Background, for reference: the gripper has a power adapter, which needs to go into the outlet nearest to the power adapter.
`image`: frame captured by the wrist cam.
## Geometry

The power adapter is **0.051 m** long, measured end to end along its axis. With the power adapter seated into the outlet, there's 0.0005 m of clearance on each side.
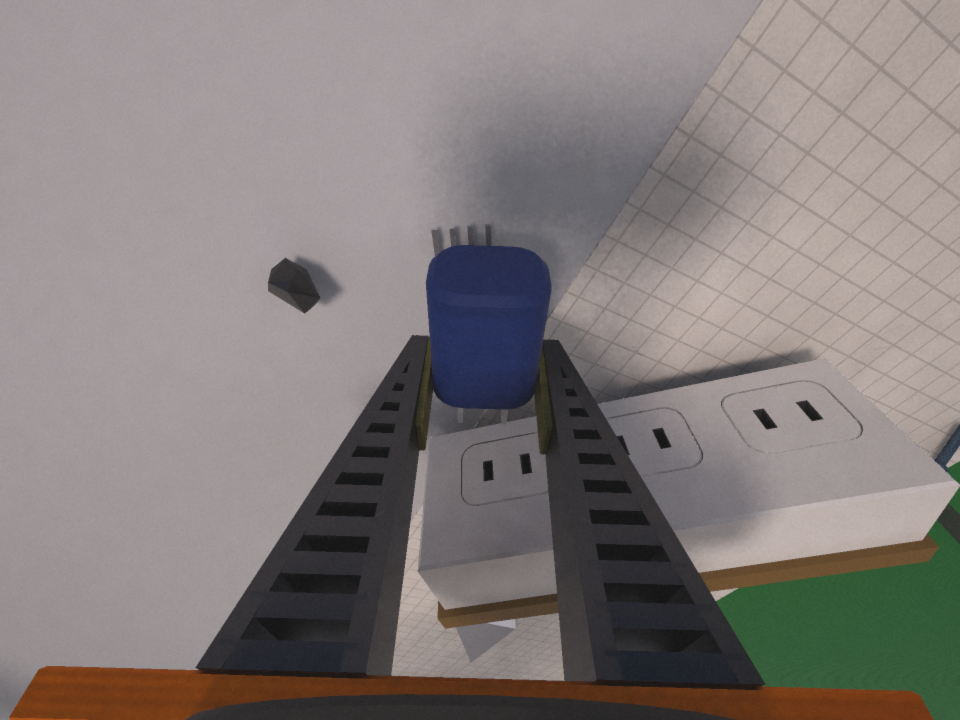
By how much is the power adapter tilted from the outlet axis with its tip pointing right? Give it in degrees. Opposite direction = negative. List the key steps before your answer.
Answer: Tip at [482, 416]
50 mm back along its center line: [489, 271]
If it were straight, that would be at [428, 267]
The difference has a component of 54.7 px right
At about 4.47 px/mm, that's 54.7 / 4.47 = 12.2 mm
Its rear end leans asin(12.2 / 50) = 14° that way, so its tip points left
=> -14
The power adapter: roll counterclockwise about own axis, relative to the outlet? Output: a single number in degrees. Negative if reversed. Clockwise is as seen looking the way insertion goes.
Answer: -3
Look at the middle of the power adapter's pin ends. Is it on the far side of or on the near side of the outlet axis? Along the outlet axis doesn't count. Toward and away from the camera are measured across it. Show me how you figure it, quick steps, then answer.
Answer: Tip at [482, 416], outlet at [506, 467]
Gap along the axis ≈ 24.7 mm
Pushed straight in, it lands at [500, 466]
Its miss has a component of 2.2 px to the far side
Scale that way ≈ 2.42 px/mm
Offset = 2.2 / 2.42 = 0.9 mm
=> Far side
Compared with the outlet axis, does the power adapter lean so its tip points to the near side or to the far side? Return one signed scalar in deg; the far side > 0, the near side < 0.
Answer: 9
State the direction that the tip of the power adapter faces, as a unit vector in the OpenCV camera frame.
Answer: [-0.03, 0.72, 0.69]
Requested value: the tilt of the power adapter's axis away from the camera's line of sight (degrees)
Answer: 39
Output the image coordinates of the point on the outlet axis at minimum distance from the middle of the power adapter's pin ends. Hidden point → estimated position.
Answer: [488, 415]
